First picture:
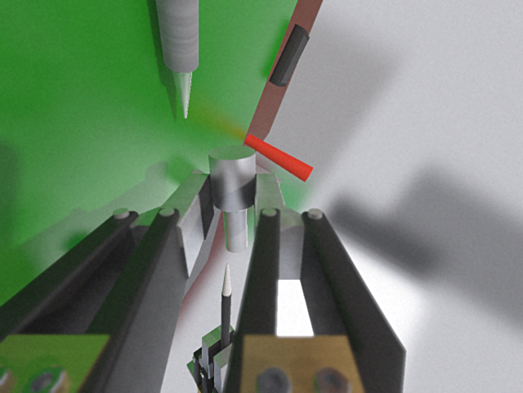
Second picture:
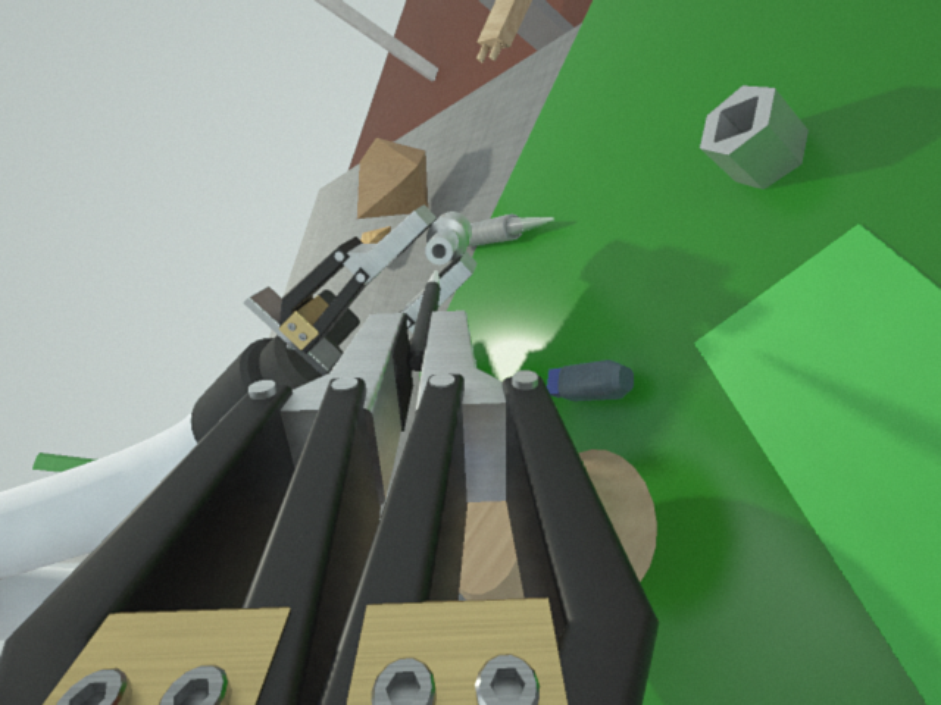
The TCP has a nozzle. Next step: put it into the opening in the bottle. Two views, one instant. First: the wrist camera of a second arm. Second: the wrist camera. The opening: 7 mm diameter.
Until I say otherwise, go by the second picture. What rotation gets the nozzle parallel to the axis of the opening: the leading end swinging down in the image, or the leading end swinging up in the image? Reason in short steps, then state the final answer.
Leading end at (436, 271)
50 mm back along its center line: (428, 309)
If it were straight, that would be at (414, 306)
The difference has a component of 3.8 px down in the image
At about 2.76 px/mm, that's 3.8 / 2.76 = 1.4 mm
Its rear end leans asin(1.4 / 50) = 2° that way, so its leading end points up in the image
=> down
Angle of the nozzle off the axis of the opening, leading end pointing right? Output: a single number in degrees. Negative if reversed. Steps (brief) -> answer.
Leading end at (436, 271)
50 mm back along its center line: (428, 309)
If it were straight, that would be at (414, 306)
The difference has a component of 13.7 px right
At about 2.86 px/mm, that's 13.7 / 2.86 = 4.8 mm
Its rear end leans asin(4.8 / 50) = 6° that way, so its leading end points left
=> -6
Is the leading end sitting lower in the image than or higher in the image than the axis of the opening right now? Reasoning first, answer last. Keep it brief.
Leading end at (436, 271), opening at (438, 251)
Gap along the axis ≈ 9.0 mm
Pushed straight in, it lands at (439, 266)
Its miss has a component of 15.4 px down in the image
Scale that way ≈ 2.16 px/mm
Offset = 15.4 / 2.16 = 7.1 mm
=> lower
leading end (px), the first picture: (227, 263)
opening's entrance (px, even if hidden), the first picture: (236, 245)
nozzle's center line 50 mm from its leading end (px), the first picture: (225, 316)
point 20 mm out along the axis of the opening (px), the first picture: (237, 271)
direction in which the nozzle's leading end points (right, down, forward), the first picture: [0.09, -0.85, -0.52]
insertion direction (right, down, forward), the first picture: [0.01, -0.88, -0.47]
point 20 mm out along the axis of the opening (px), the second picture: (431, 260)
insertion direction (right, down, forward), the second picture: [0.08, -0.40, 0.91]
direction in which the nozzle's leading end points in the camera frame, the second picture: [-0.01, -0.43, 0.90]
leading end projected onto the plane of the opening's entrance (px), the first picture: (226, 251)
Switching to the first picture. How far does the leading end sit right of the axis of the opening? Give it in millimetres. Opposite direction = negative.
-5.9
